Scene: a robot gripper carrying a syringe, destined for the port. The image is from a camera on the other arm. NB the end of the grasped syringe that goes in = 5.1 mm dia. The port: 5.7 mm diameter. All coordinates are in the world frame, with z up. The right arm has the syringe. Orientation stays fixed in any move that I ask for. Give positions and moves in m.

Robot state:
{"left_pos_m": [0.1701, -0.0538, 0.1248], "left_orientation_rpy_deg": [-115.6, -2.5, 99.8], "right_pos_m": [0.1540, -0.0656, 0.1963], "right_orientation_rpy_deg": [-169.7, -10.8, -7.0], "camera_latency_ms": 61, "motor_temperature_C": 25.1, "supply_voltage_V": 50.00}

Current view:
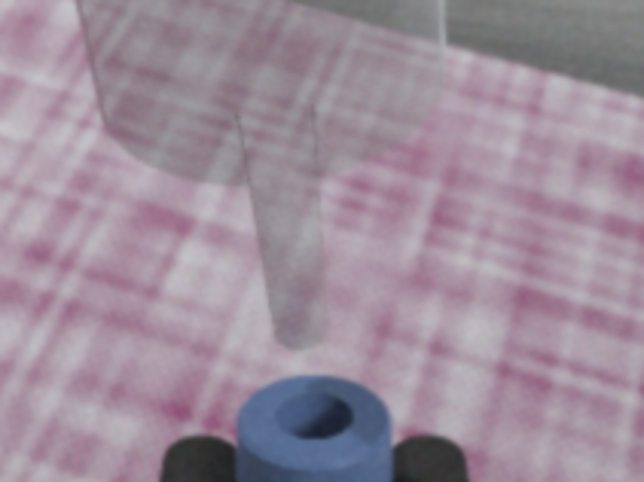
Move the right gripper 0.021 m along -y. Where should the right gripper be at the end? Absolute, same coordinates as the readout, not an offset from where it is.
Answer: [0.1540, -0.0866, 0.1963]
